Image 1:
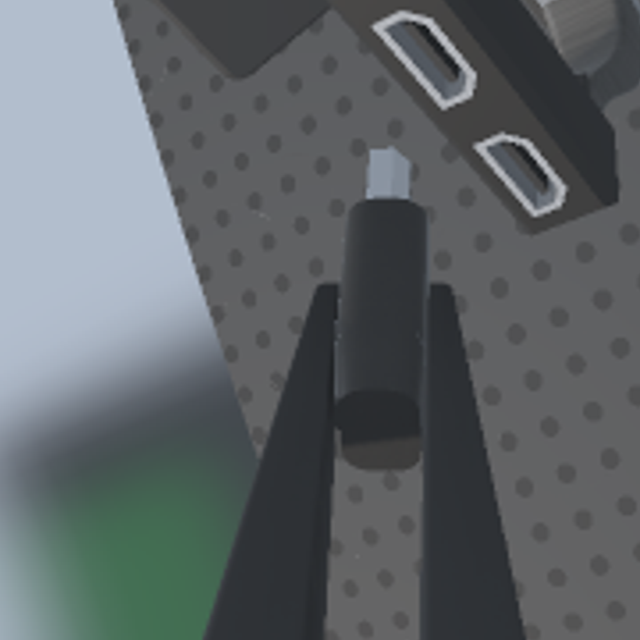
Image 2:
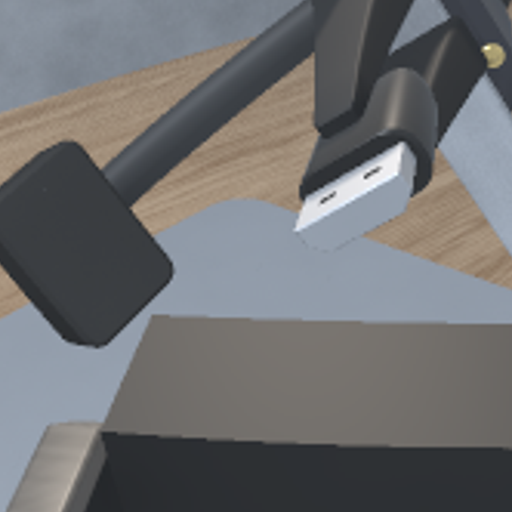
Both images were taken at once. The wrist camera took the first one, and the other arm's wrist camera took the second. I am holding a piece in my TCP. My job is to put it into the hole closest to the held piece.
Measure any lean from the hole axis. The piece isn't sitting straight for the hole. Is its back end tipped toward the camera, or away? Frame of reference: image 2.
Away
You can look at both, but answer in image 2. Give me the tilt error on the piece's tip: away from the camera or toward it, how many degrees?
Toward the camera, 2.2°
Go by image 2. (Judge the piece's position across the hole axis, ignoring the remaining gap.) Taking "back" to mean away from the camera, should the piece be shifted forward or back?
back
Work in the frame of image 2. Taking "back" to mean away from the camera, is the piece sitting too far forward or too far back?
too far forward
